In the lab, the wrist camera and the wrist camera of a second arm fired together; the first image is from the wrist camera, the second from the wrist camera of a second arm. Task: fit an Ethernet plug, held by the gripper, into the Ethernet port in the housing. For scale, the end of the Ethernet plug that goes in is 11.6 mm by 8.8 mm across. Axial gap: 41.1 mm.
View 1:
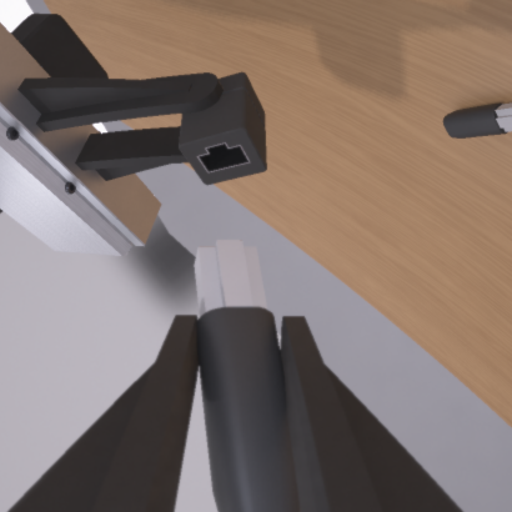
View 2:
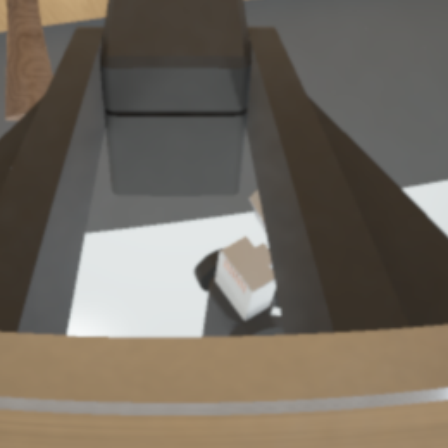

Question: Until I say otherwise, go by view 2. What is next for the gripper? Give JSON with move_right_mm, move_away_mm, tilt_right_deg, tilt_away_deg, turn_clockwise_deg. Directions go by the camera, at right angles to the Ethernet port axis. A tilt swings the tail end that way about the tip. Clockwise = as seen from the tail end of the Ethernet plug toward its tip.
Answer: {"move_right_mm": -14.2, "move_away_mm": -8.7, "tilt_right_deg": 2, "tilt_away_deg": -8, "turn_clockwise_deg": -32}

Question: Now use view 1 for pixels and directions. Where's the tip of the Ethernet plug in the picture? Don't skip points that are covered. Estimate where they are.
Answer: (224, 254)

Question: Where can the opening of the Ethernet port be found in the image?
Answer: (223, 159)

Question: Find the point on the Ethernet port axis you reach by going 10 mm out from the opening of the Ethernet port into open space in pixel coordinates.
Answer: (222, 187)

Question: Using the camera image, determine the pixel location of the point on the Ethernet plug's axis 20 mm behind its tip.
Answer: (237, 345)

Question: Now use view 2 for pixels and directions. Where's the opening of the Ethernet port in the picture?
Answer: (175, 149)

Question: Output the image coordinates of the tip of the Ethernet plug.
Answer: (249, 263)

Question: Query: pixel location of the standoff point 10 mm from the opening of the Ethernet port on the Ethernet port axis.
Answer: (175, 192)

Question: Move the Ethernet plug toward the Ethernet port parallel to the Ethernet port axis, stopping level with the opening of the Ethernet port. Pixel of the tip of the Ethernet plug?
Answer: (268, 116)

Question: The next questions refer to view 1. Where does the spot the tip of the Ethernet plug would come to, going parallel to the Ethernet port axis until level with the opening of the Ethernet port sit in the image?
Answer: (228, 115)
